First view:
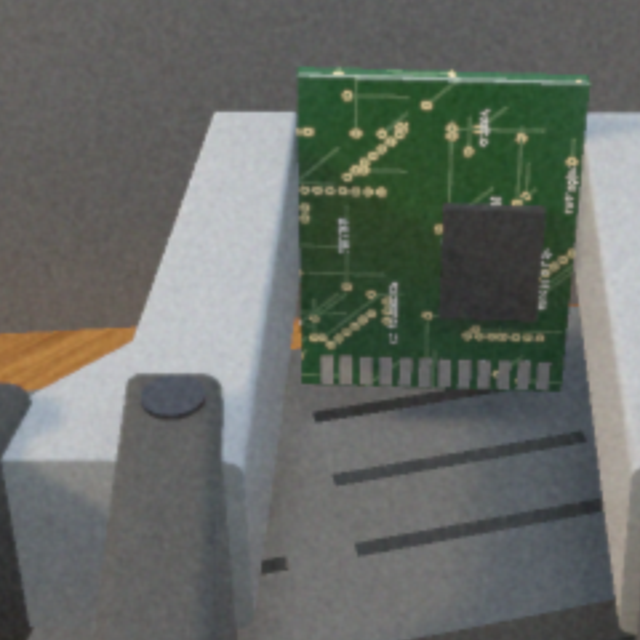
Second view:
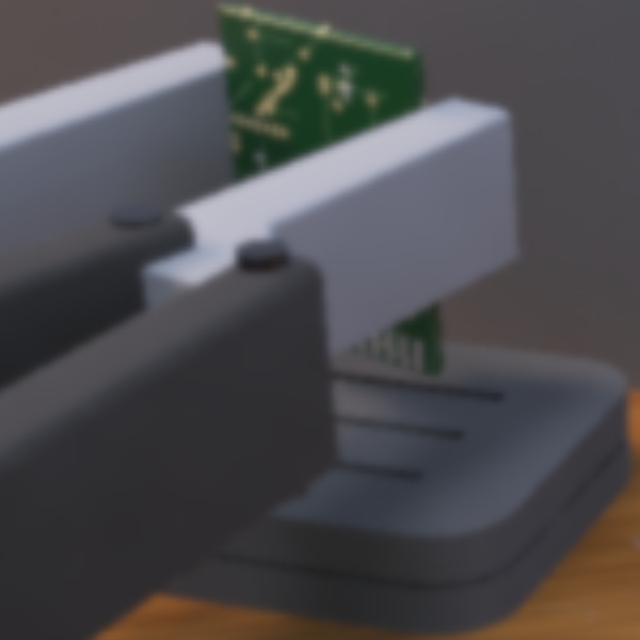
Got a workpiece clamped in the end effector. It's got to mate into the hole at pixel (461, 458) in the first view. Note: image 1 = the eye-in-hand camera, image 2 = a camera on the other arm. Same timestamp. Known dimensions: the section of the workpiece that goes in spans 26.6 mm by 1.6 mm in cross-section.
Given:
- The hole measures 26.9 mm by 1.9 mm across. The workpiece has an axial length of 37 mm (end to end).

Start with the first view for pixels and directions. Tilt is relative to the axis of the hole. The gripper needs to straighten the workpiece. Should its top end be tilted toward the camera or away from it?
away
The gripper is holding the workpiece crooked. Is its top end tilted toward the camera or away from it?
toward
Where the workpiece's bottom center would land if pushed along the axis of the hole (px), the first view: (431, 436)
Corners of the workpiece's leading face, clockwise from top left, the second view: (249, 319), (259, 314), (444, 372), (434, 378)
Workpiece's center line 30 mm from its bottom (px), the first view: (441, 135)
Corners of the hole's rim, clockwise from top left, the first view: (331, 474), (581, 430), (588, 442), (335, 486)
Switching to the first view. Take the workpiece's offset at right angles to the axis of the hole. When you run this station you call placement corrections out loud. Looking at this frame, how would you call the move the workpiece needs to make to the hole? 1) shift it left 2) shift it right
2
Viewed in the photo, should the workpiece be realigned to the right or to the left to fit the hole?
Right
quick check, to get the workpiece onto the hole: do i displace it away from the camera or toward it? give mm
toward the camera, 3.4 mm
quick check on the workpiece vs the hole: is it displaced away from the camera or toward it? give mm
away from the camera, 3.4 mm
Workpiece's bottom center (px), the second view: (344, 345)
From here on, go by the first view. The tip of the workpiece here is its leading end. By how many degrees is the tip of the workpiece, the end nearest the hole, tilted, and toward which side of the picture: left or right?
1.6° to the left
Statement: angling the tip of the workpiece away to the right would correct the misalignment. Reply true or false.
true
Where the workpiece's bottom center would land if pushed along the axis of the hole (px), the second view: (349, 402)
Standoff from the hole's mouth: 0.0069 m
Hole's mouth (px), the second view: (349, 420)
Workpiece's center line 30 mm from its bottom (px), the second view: (323, 88)
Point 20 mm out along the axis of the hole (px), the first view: (463, 299)
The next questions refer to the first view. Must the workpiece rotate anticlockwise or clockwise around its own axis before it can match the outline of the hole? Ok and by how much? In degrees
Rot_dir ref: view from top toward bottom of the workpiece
Anticlockwise, 15.4 degrees
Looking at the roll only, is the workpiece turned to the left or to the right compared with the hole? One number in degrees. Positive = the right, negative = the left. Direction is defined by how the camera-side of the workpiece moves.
-15.4
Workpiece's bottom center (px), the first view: (431, 384)
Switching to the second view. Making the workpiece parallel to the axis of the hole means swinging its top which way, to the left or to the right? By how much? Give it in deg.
0.0 degrees
